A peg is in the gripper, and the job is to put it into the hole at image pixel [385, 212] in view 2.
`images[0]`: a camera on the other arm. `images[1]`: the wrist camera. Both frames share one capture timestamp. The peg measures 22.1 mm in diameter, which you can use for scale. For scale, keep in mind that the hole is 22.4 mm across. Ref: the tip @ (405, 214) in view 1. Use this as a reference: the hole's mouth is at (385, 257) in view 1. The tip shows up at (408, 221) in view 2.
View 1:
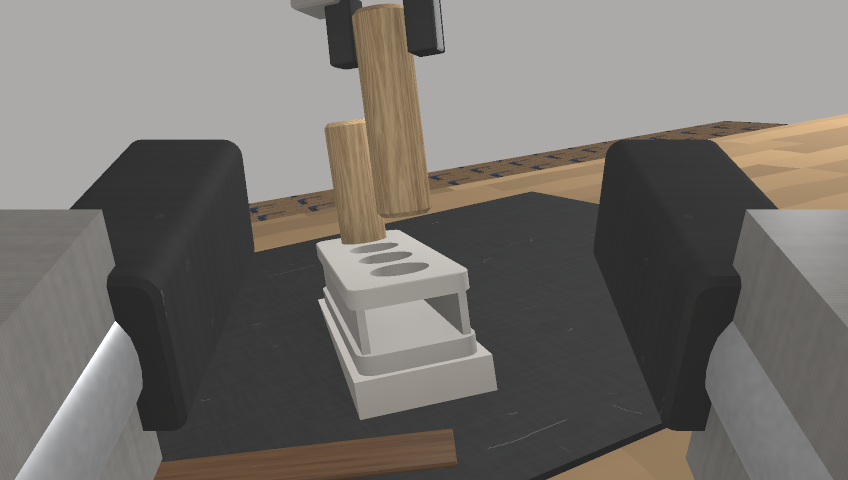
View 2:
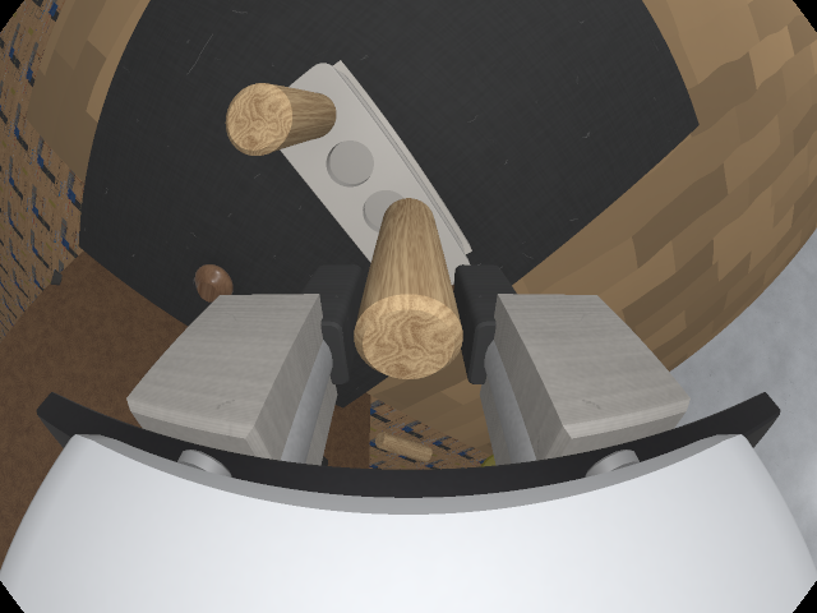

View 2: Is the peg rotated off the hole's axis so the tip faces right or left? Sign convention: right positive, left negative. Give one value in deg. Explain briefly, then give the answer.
Tip at (408, 221)
50 mm back along its center line: (408, 274)
If it were straight, that would be at (408, 280)
The difference has a component of 1.0 px left
At about 3.52 px/mm, that's 1.0 / 3.52 = 0.3 mm
Its rear end leans asin(0.3 / 50) = 0° that way
Answer: 0
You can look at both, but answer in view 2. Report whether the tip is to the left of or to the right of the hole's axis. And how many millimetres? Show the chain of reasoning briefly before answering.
Tip at (408, 221), hole at (385, 212)
Gap along the axis ≈ 16.9 mm
Pushed straight in, it lands at (408, 210)
Its miss has a component of 22.3 px right
Scale that way ≈ 2.08 px/mm
Offset = 22.3 / 2.08 = 10.7 mm
Answer: Right, 10.7 mm
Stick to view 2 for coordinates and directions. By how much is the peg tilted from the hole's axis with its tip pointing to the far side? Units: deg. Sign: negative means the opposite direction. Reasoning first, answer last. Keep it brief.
If it were straight, the peg would be seen about 19° from end-on
It's seen about 17° from end-on
Its rear end leans 19 - 17 = 2° to the near side, so its tip points to the far side
Answer: +2
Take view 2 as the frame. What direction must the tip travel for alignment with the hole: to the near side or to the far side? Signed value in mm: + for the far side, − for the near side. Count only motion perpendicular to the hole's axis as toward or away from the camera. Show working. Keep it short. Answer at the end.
View 2: tip at (408, 221), hole at (385, 212)
View 1: tip at (405, 214), hole at (385, 257)
Let g be the gap along the axis, d the offset away from view 2's camera, and s the offset to the right in view 2
s ≈ 10.7 mm
In view 2 it looks 2.0 mm out along the axis: 0.31 g + 0.94 d - 0.11 s = 2.0
In view 1 it looks 16.0 mm out along the axis: 0.98 g - 0.15 d - 0.09 s = 16.0
Solving: g = 17.0 mm, d = -2.2 mm
Answer: +2.2
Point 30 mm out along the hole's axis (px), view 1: (375, 185)
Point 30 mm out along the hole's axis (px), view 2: (380, 235)
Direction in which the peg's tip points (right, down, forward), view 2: [0.00, -0.55, 0.84]
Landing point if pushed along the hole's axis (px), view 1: (410, 255)
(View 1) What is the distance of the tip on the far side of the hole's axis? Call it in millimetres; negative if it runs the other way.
-3.5
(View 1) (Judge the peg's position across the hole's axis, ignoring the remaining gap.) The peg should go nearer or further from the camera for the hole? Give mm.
Further, 3.5 mm.
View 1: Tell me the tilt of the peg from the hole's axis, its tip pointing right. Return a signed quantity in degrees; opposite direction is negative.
-1
